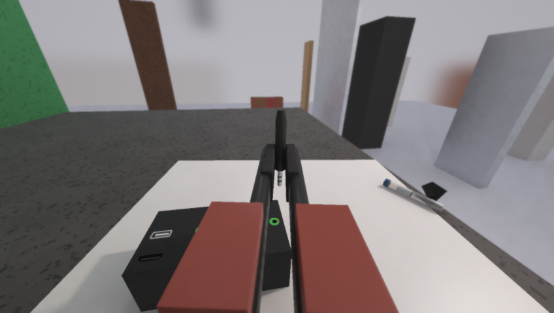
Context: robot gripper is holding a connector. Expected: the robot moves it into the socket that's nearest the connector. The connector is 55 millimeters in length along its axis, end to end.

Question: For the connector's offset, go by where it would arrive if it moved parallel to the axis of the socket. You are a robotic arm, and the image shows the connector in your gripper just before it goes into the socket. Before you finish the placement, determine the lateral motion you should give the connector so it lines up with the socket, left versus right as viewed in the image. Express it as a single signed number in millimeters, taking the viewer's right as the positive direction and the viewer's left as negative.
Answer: -4 mm

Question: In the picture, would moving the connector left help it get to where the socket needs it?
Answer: Yes

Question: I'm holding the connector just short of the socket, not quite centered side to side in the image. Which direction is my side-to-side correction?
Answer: Leftward.
